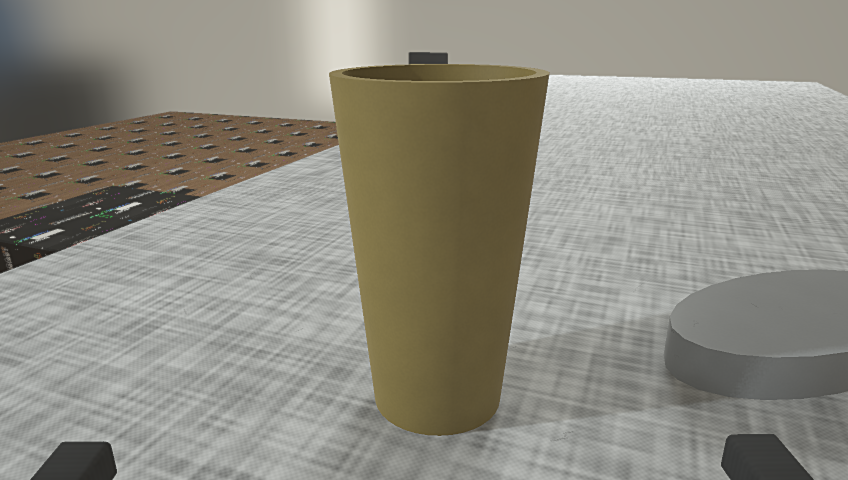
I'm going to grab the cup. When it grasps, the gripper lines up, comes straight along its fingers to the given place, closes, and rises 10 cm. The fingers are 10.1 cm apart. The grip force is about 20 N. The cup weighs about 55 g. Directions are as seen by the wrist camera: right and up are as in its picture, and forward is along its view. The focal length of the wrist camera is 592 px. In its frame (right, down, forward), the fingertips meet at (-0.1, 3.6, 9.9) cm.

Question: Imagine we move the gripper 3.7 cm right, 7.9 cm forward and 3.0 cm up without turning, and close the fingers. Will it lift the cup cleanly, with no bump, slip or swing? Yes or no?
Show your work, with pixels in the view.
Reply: Open fingertips: (375, 259) and (711, 256)
Their height above the table: 5.3 cm
Way in: a finger hits the cup at (372, 264).
Answer: No
